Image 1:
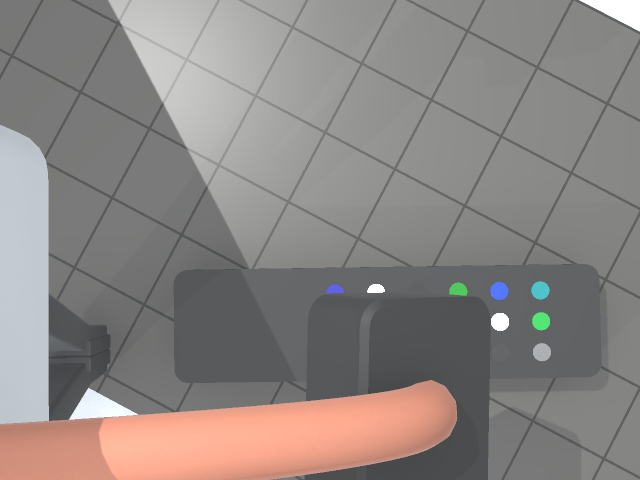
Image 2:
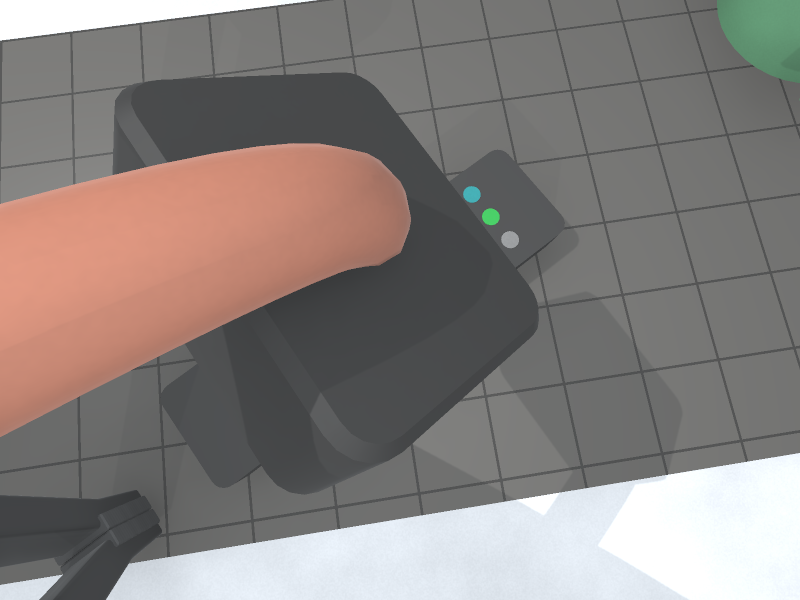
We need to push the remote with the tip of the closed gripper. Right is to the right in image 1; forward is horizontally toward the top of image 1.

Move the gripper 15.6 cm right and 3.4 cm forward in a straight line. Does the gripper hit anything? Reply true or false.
true
